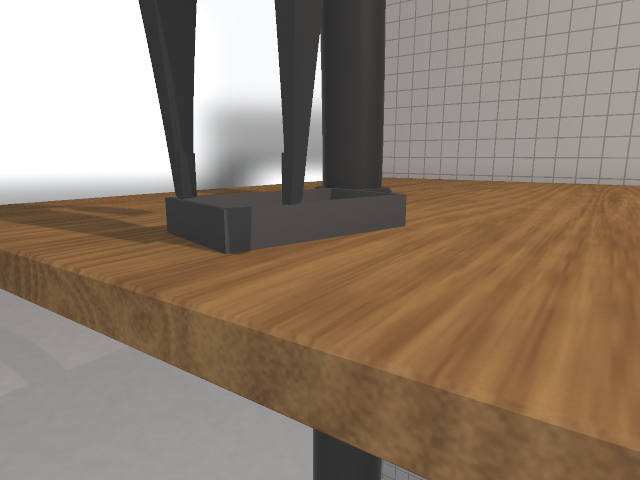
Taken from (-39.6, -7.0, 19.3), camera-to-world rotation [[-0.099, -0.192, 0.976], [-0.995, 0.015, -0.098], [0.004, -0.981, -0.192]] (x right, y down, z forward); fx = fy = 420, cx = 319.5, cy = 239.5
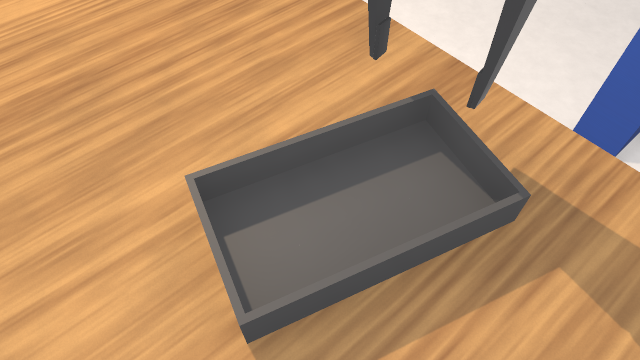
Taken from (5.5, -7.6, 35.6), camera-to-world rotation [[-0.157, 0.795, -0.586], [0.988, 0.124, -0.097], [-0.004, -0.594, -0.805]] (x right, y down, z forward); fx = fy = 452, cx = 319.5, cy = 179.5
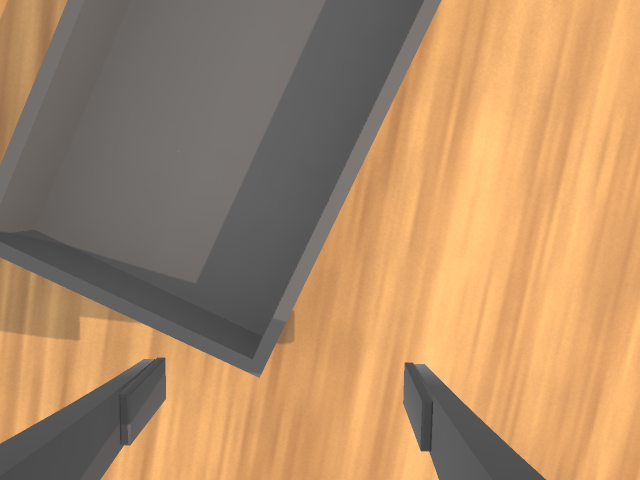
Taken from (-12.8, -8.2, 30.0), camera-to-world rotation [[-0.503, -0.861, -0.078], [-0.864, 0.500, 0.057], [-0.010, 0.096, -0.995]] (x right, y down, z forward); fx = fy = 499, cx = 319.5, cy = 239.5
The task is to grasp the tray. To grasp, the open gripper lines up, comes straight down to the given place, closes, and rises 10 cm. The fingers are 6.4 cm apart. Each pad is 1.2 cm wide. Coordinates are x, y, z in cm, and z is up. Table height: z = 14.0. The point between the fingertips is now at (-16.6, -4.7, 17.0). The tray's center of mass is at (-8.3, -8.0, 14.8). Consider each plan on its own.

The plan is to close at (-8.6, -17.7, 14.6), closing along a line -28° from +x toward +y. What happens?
The fingers miss it, and close on air.

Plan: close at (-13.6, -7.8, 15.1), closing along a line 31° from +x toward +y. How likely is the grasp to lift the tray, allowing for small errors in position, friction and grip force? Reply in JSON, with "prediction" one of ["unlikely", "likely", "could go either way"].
{"prediction": "likely"}

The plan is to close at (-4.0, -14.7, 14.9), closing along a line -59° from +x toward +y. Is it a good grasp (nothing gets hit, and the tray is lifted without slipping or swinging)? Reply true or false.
true

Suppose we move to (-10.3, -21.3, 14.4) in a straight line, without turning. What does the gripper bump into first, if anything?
The tray

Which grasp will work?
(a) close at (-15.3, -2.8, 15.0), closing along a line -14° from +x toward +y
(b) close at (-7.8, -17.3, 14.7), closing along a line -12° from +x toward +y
(a)

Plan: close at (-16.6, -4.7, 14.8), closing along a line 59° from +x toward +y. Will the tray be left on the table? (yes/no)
yes

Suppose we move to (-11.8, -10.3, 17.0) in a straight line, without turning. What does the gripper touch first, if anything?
Nothing

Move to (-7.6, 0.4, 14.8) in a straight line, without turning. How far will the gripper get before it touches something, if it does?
About 3.4 cm

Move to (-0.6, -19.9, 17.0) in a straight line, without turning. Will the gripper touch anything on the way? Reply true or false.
false

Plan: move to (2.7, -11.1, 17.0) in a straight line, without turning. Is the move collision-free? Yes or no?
Yes

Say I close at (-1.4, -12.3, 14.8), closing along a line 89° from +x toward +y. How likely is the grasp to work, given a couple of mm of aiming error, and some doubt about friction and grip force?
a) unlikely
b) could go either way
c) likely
a

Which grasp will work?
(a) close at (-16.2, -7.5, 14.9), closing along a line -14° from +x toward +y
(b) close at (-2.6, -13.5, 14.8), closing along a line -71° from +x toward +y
(b)

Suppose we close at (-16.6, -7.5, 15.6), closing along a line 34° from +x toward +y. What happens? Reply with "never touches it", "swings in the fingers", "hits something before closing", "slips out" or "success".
success

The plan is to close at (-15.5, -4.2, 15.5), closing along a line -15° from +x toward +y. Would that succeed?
Yes
